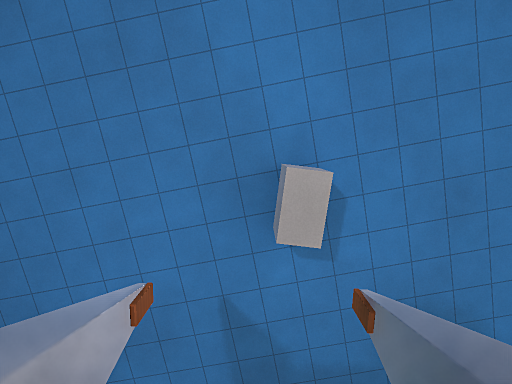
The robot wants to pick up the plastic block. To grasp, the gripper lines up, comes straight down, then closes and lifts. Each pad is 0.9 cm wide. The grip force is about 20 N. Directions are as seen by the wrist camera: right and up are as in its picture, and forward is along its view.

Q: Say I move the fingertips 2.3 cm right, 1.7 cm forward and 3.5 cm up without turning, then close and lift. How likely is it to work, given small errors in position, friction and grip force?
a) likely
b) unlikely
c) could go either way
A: c
